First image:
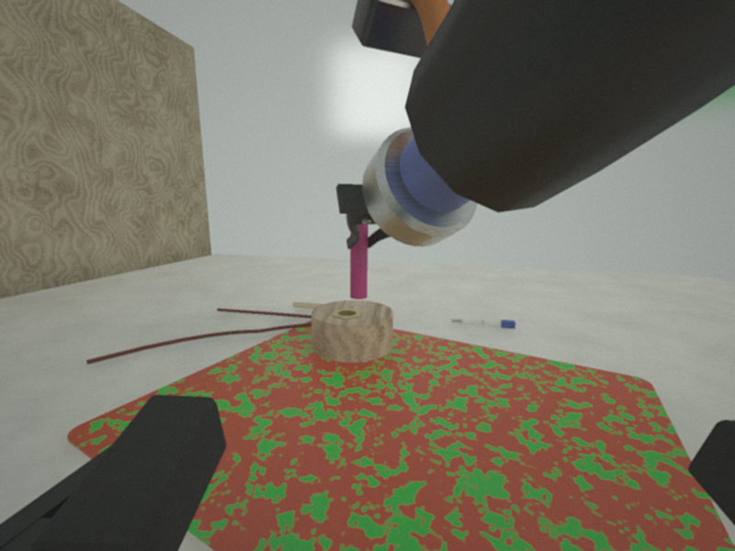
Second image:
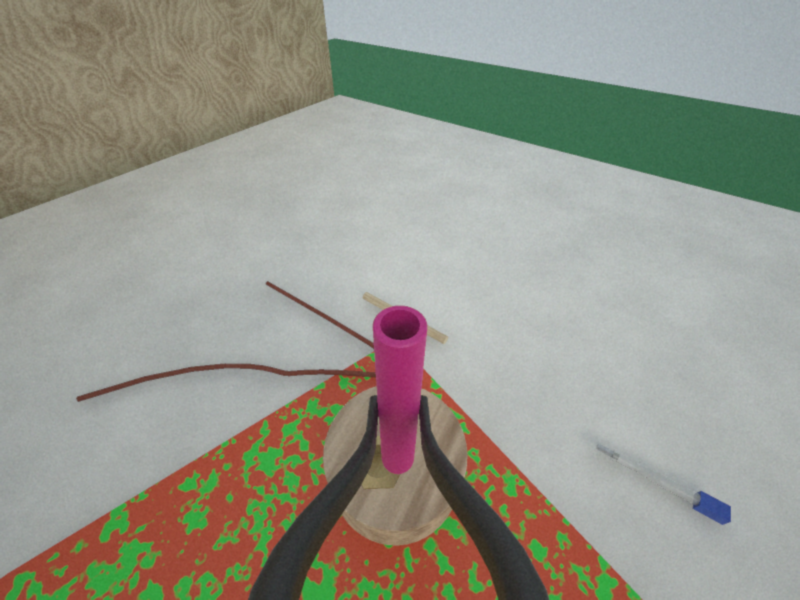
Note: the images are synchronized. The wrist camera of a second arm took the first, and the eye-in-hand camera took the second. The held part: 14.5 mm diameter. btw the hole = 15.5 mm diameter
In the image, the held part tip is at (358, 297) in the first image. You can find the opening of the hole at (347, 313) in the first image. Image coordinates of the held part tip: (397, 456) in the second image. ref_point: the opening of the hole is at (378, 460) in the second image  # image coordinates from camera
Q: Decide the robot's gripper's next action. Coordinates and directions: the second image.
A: Shift the held part 8.9 mm left and 4.1 mm away from the camera. Then push it straight in.
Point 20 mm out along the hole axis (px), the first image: (346, 290)
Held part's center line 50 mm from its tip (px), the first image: (359, 237)
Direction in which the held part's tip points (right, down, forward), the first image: [-0.01, 0.98, 0.20]
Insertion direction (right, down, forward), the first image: [-0.01, 0.98, 0.20]
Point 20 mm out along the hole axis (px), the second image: (376, 443)
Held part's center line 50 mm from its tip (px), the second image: (398, 401)
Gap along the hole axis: 13.9 mm
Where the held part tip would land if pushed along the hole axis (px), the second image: (397, 468)
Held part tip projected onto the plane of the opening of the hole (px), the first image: (358, 313)
